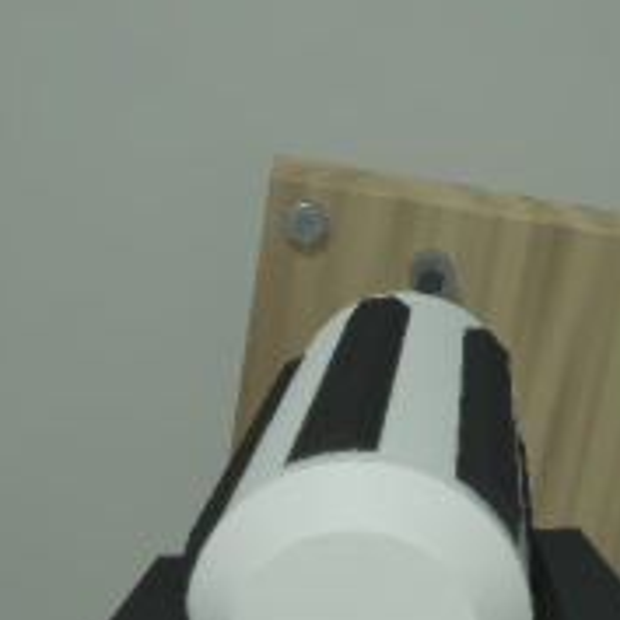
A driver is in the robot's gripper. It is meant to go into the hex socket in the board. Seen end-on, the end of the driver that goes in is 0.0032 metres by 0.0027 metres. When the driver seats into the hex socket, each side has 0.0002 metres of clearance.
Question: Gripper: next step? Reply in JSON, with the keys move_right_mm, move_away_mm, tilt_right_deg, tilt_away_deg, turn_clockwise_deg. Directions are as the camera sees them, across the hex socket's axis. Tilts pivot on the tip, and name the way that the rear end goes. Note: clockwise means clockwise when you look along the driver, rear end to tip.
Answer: {"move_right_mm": 0.4, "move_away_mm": 0.2, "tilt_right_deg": 4, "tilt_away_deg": 6, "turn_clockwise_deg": 13}
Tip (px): (428, 280)
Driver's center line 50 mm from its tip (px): (410, 369)
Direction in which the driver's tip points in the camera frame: [0.00, -0.23, 0.97]
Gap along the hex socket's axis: 0.3 mm
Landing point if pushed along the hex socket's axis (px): (428, 280)
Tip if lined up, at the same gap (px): (432, 281)
